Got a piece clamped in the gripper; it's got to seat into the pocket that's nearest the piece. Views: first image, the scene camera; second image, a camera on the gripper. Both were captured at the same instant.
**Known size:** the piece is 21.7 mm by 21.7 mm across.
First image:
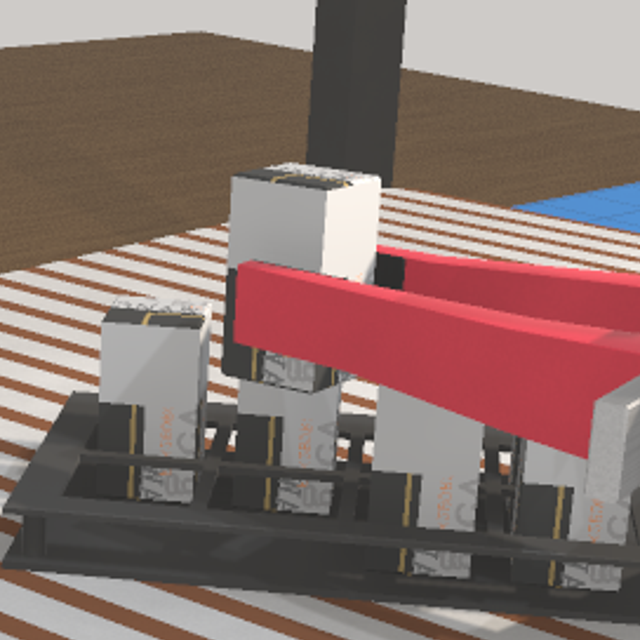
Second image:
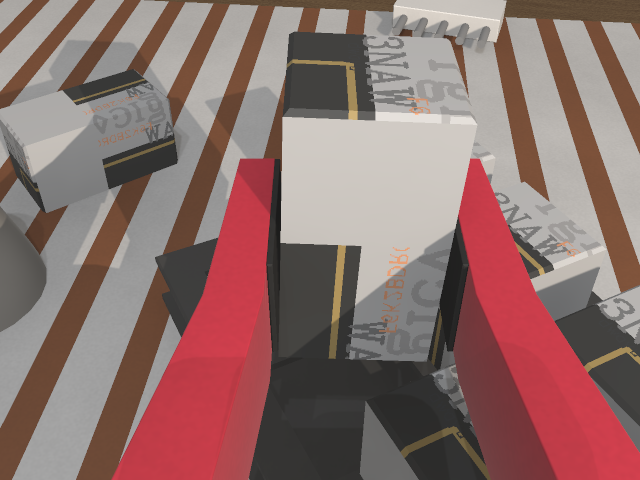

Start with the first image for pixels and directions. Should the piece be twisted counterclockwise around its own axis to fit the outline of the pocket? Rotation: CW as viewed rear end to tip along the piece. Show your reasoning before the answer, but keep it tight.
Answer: Across its tip, its midline runs from (252, 367) to (336, 385)
Matched to the pocket, that would run from (244, 372) to (343, 379)
So it's rolled about 27° clockwise
=> Yes

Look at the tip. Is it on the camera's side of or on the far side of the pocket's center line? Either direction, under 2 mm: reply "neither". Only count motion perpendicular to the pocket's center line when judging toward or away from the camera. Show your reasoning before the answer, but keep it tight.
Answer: The first image: tip at (293, 376), pocket at (276, 492)
The second image: tip at (350, 309), pocket at (356, 395)
Let g be the gap along the axis, d the offset away from the first image's camera, and s the offset to the right in the first image
s ≈ 2.1 mm
In the first image it looks 23.9 mm out along the axis: 0.94 g + 0.34 d = 23.9
In the second image it looks -1.8 mm across the axis (right is positive): 0.81 d + 0.58 s = -1.8
Solving: g = 26.8 mm, d = -3.7 mm
=> Camera's side

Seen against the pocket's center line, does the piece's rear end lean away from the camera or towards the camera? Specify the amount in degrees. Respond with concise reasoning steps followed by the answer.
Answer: Tip at (293, 376)
30 mm back along its center line: (303, 230)
If it were straight, that would be at (303, 231)
The difference has a component of 1.4 px away from the camera
At about 1.11 px/mm, that's 1.4 / 1.11 = 1.3 mm
Its rear end leans asin(1.3 / 30) = 2° that way, so its tip points towards the camera
=> 2 deg away

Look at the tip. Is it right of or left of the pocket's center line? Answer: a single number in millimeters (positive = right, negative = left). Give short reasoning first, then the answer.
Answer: Tip at (293, 376), pocket at (276, 492)
Gap along the axis ≈ 26.8 mm
Pushed straight in, it lands at (285, 498)
Its miss has a component of 9.9 px right
Scale that way ≈ 4.77 px/mm
Offset = 9.9 / 4.77 = 2.1 mm
=> +2.1
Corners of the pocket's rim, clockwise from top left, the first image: (218, 465), (344, 476), (337, 520), (204, 508)
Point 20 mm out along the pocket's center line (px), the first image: (282, 401)
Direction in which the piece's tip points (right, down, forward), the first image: [-0.05, 0.95, 0.31]
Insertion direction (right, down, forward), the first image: [-0.05, 0.94, 0.35]
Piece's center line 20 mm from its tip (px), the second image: (360, 209)
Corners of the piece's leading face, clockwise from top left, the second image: (288, 265), (407, 269), (420, 360), (283, 356)
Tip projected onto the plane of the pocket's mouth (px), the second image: (344, 411)
